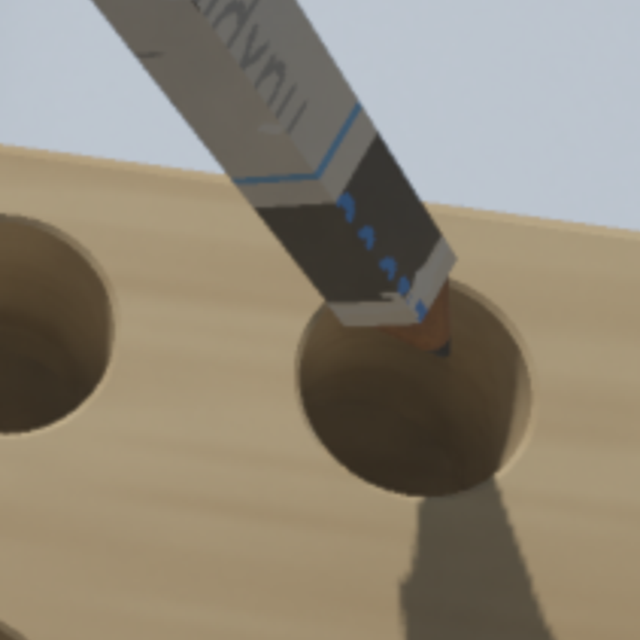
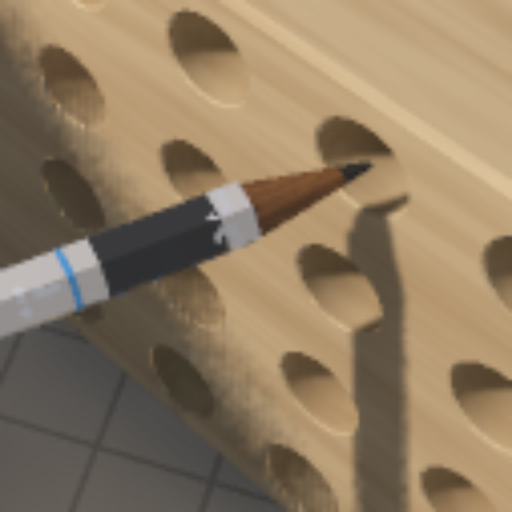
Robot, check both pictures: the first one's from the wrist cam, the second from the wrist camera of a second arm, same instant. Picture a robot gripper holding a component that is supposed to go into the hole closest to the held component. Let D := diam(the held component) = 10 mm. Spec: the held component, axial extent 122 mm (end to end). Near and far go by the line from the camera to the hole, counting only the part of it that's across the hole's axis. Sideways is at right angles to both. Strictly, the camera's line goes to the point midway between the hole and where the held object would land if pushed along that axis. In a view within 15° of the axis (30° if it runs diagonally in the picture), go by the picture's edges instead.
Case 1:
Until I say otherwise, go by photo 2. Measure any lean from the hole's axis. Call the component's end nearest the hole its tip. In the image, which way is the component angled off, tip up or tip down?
Tip down
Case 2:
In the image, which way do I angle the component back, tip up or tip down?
Tip up
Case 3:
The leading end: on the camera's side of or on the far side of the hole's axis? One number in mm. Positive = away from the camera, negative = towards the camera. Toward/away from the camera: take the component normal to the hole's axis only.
-3.2
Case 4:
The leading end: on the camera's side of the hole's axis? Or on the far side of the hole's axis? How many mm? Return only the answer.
Camera's side, 3.2 mm
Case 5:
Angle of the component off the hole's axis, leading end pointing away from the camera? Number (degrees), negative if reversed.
-14
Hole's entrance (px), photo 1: [416, 383]
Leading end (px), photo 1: [444, 351]
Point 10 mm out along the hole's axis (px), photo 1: [441, 333]
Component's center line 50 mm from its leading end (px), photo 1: [263, 91]
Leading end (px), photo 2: [371, 164]
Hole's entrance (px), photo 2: [360, 168]
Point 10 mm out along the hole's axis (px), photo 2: [315, 205]
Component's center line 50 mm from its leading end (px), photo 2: [49, 287]
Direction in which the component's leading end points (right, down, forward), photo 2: [0.93, -0.34, 0.12]
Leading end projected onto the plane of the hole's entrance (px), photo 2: [372, 163]
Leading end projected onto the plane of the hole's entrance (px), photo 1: [443, 352]
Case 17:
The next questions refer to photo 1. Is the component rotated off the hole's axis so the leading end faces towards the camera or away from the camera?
Away
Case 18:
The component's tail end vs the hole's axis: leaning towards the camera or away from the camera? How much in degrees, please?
Towards, 13°
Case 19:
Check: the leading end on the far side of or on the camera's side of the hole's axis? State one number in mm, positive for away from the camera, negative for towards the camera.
3.1
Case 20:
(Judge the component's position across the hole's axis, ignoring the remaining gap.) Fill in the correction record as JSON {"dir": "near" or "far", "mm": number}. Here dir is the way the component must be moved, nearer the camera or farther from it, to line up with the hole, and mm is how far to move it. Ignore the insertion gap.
{"dir": "near", "mm": 3.1}
